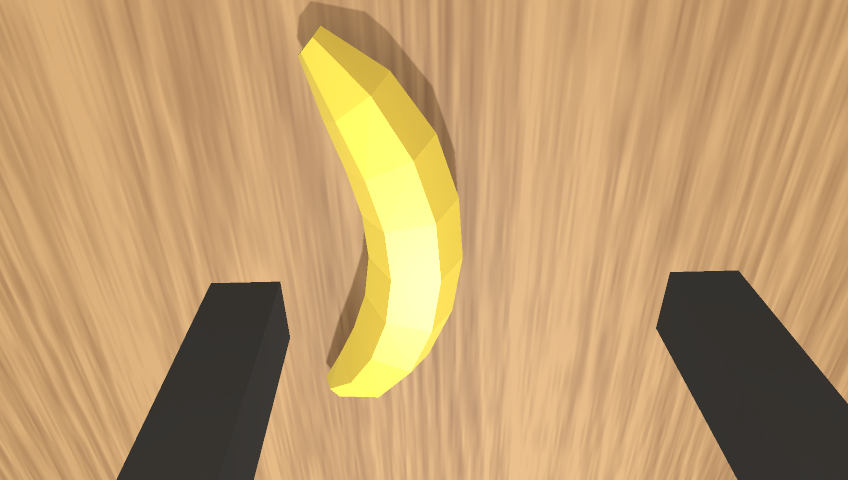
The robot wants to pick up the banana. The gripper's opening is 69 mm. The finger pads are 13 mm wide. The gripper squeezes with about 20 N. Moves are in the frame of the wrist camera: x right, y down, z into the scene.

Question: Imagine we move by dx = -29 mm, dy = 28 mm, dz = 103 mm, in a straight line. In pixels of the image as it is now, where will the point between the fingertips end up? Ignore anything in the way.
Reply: (369, 350)

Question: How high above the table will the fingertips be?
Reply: 29 mm

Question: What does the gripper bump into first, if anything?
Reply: Nothing

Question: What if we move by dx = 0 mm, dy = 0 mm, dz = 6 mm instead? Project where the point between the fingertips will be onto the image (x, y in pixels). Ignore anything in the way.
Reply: (471, 298)

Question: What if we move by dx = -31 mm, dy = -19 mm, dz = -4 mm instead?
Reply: (299, 199)

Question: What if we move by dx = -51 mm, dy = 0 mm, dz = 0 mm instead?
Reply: (199, 301)

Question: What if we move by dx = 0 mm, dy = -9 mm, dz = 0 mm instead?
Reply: (474, 252)

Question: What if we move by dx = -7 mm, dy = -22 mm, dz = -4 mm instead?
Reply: (434, 181)

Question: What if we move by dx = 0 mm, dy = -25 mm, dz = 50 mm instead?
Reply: (458, 190)

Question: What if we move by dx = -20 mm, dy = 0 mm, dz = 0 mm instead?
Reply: (364, 301)

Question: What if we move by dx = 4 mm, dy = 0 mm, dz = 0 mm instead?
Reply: (495, 301)
